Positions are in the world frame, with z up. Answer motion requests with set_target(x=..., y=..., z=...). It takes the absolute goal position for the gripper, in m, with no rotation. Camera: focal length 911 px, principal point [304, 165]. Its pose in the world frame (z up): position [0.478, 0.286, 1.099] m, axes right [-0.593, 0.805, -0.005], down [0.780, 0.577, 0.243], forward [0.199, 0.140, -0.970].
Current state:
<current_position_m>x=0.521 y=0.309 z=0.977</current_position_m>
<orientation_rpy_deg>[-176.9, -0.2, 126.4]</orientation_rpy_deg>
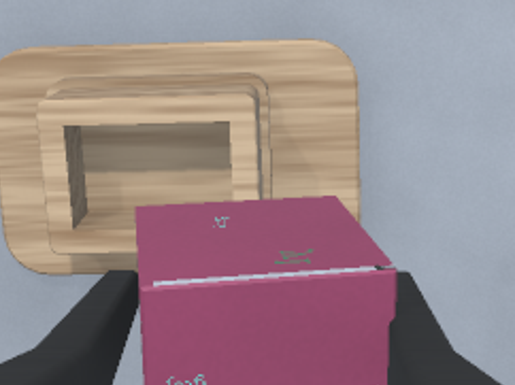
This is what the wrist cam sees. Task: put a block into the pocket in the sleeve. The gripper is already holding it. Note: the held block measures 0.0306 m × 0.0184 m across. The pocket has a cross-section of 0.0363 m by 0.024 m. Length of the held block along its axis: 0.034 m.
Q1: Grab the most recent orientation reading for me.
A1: [-176.9, -0.2, 126.4]
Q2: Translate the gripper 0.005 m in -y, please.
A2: set_target(x=0.521, y=0.304, z=0.977)
